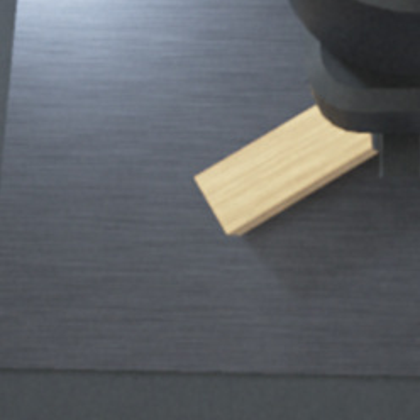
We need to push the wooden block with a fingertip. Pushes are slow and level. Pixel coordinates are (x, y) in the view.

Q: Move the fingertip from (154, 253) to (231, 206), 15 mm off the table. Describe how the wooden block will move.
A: It slides along with almost no turn.

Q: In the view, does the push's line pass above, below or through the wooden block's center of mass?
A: Through it
